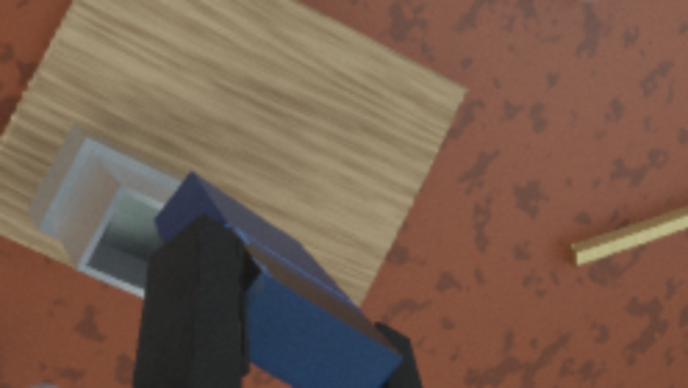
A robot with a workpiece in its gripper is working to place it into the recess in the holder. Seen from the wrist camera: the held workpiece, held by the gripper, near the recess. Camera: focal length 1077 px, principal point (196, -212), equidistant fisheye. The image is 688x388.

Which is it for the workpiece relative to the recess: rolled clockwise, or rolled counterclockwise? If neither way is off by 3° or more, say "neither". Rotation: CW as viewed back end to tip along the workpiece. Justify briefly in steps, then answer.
Across its tip, its midline runs from (211, 249) to (241, 210)
Matched to the recess, that would run from (214, 251) to (238, 208)
So it's rolled about 9° clockwise
Answer: clockwise
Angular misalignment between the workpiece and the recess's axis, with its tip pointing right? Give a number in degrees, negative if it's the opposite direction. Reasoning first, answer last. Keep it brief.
Tip at (226, 230)
30 mm back along its center line: (274, 299)
If it were straight, that would be at (300, 294)
The difference has a component of 25.8 px left
At about 7.61 px/mm, that's 25.8 / 7.61 = 3.4 mm
Its back end leans asin(3.4 / 30) = 7° that way, so its tip points right
Answer: 7
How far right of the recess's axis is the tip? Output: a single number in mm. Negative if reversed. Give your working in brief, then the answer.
Tip at (226, 230), recess at (169, 258)
Gap along the axis ≈ 26.3 mm
Pushed straight in, it lands at (179, 188)
Its miss has a component of 10.6 px right
Scale that way ≈ 5.6 px/mm
Offset = 10.6 / 5.6 = 1.9 mm
Answer: 1.9
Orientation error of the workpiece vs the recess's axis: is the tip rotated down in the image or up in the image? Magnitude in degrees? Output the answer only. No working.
1° up
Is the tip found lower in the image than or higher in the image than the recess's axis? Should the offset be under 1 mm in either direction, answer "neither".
higher
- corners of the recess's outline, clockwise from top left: (123, 193), (249, 249), (213, 318), (85, 265)
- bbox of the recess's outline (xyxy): [85, 193, 249, 318]
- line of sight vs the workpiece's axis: 21°
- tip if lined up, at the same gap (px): (214, 309)
